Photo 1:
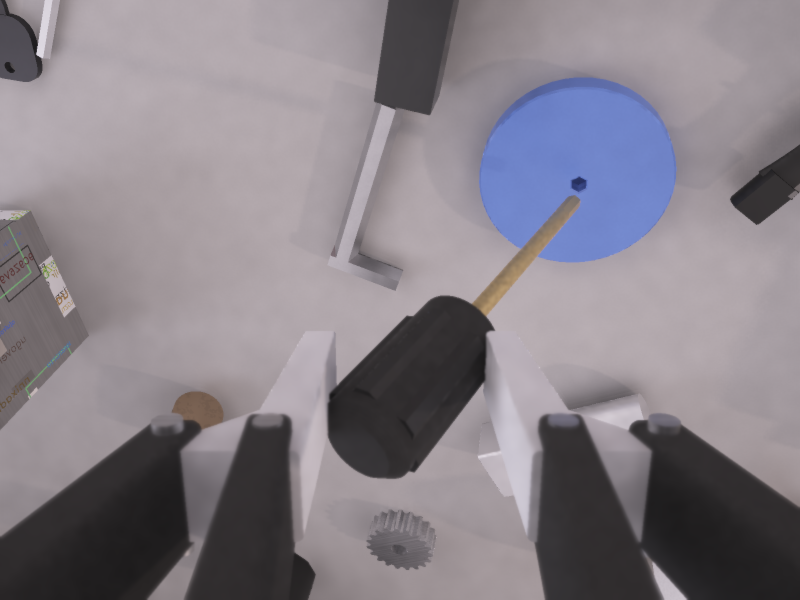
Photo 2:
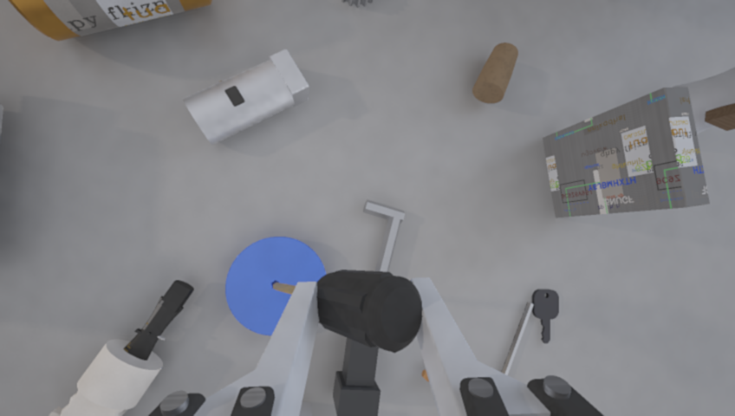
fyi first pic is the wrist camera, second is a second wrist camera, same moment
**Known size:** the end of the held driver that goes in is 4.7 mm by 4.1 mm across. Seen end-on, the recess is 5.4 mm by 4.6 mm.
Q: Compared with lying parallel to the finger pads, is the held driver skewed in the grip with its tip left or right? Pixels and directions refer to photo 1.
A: right
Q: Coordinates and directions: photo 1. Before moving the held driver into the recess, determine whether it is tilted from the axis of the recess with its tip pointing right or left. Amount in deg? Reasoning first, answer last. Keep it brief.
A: Tip at [574, 201]
50 mm back along its center line: [502, 283]
If it were straight, that would be at [576, 291]
The difference has a component of 73.9 px left
At about 3.98 px/mm, that's 73.9 / 3.98 = 18.6 mm
Its rear end leans asin(18.6 / 50) = 22° that way, so its tip points right
Answer: right, 22 deg
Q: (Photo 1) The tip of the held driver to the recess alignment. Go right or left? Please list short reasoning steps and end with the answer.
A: Tip at [574, 201], recess at [578, 185]
Gap along the axis ≈ 10.7 mm
Pushed straight in, it lands at [573, 186]
Its miss has a component of 5.0 px left
Scale that way ≈ 3.21 px/mm
Offset = 5.0 / 3.21 = 1.6 mm
Answer: right
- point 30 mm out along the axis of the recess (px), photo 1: [580, 230]
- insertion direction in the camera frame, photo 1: [0.20, -0.57, 0.79]
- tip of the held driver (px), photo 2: [276, 286]
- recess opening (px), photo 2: [275, 284]
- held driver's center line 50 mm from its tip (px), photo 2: [310, 293]
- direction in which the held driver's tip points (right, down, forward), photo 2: [-0.56, 0.12, 0.82]
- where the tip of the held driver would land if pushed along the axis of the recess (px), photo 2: [277, 283]
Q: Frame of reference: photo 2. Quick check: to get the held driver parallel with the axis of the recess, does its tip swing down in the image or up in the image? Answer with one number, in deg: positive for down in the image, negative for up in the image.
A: -3
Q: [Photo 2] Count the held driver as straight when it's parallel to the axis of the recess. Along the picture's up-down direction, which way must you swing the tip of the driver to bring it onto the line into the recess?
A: Upward
